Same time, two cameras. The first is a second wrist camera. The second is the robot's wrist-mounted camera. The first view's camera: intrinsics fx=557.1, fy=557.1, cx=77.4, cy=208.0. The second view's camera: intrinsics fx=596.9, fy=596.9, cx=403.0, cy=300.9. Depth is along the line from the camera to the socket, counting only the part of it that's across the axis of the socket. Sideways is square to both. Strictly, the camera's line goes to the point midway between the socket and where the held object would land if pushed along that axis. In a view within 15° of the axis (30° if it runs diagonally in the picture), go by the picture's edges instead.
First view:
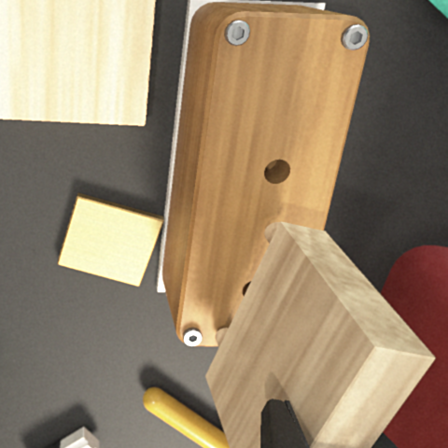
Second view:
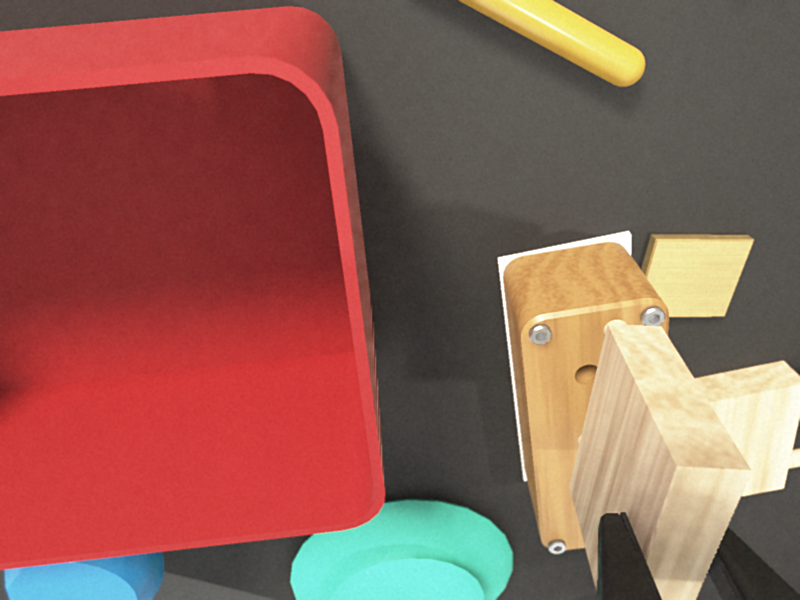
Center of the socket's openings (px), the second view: (589, 424)

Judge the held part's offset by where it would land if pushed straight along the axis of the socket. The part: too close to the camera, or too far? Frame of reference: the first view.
Too far
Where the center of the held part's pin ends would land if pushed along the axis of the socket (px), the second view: (598, 381)
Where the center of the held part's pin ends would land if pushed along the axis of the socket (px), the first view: (246, 281)
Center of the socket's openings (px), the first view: (265, 234)
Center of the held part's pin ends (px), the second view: (601, 387)
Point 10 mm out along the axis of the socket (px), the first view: (275, 248)

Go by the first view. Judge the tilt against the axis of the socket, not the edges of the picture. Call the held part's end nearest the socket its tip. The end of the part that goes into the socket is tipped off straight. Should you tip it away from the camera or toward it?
away

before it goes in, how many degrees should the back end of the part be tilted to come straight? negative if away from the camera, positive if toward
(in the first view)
+4°
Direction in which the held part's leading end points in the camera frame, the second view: [0.04, -0.49, 0.87]
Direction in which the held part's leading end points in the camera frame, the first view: [-0.05, -0.47, 0.88]
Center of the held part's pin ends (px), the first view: (248, 285)

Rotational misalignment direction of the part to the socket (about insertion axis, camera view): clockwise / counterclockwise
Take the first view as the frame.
clockwise
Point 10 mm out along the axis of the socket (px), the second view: (597, 446)

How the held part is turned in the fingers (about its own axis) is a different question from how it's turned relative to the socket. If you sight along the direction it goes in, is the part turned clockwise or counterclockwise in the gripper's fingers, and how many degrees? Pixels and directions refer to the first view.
Clockwise, 2 degrees

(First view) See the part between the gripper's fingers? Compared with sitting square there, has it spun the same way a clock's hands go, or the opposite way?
It has spun the same way as a clock's hands, by 2°.
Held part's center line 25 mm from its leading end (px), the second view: (623, 444)
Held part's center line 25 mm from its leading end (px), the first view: (275, 336)

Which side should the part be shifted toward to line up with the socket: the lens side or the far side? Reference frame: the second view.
the far side

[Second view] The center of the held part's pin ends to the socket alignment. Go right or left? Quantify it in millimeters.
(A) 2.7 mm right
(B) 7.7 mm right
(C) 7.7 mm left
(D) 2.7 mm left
C

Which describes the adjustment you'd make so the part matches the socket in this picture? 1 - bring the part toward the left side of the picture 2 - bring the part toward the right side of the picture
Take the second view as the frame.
1
